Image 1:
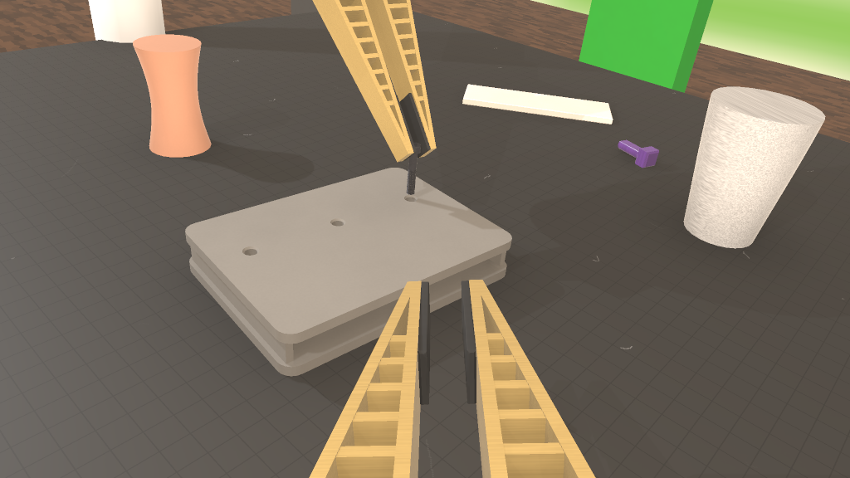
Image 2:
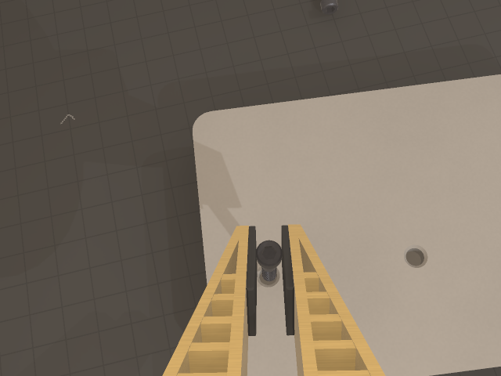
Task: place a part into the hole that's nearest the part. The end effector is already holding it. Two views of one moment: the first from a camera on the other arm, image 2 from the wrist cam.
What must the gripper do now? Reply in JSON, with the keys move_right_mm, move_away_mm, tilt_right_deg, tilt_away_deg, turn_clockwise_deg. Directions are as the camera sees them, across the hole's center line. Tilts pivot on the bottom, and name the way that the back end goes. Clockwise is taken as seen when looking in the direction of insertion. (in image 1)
{"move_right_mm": 0.5, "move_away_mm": -0.1, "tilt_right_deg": 0, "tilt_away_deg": 0, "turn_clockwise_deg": 0}
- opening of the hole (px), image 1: [411, 198]
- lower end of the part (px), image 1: [410, 193]
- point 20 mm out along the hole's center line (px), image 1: [414, 160]
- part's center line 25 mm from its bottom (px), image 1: [414, 144]
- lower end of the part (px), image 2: [269, 274]
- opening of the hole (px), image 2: [268, 275]
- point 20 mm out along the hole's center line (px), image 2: [267, 258]
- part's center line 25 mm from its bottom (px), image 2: [269, 252]
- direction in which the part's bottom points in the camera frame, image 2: [0.03, 0.35, 0.94]
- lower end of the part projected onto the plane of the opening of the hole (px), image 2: [269, 276]
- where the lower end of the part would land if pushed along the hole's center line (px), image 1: [410, 198]
